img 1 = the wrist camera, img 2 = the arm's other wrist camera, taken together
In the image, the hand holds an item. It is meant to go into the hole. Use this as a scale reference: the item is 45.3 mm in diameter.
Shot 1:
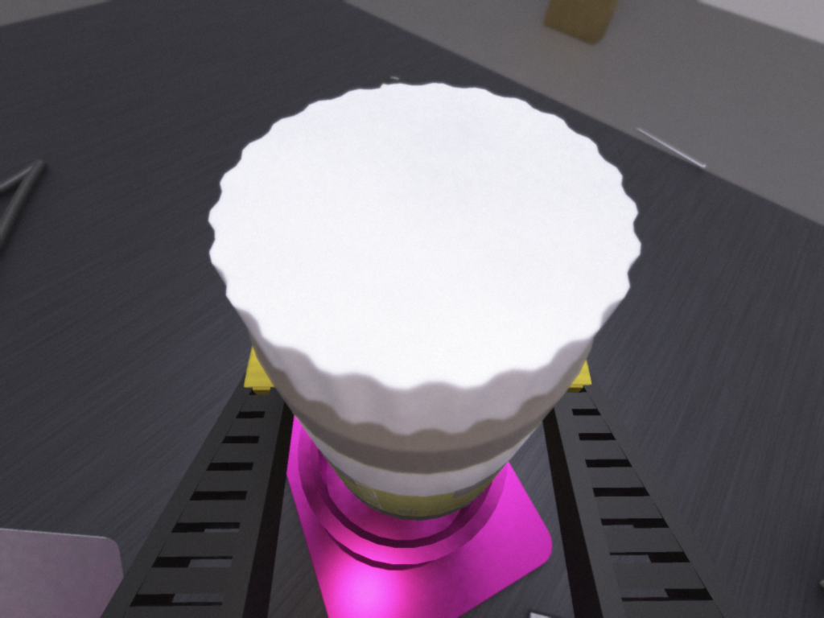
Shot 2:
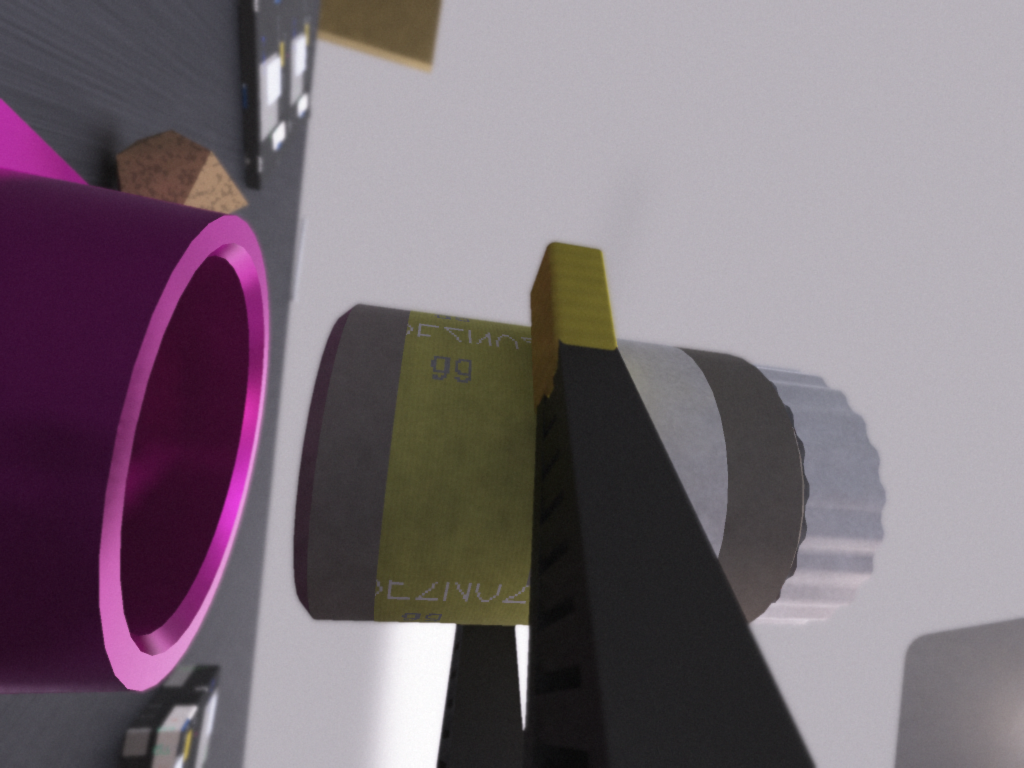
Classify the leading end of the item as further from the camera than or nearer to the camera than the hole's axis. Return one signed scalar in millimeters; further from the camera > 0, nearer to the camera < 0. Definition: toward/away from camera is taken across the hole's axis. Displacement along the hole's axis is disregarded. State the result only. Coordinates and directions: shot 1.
1
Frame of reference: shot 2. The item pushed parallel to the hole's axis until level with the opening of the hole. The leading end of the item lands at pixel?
(218, 442)
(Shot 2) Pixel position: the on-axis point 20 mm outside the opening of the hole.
(364, 452)
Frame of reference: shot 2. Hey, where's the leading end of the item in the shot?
(329, 453)
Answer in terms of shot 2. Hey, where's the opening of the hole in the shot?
(216, 437)
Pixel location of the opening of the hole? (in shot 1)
(404, 441)
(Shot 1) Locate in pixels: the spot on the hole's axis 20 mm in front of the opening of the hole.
(411, 417)
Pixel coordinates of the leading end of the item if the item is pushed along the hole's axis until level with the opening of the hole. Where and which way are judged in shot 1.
(411, 441)
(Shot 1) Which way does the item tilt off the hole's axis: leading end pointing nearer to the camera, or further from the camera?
Further
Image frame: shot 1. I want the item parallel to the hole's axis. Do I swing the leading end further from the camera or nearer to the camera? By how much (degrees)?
Nearer, 3°
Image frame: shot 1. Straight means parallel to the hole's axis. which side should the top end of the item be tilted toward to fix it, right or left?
right
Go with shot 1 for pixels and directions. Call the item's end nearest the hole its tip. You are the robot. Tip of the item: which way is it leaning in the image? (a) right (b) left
a
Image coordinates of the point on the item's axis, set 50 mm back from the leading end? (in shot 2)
(640, 478)
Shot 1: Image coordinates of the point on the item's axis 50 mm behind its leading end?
(419, 322)
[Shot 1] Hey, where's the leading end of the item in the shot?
(416, 423)
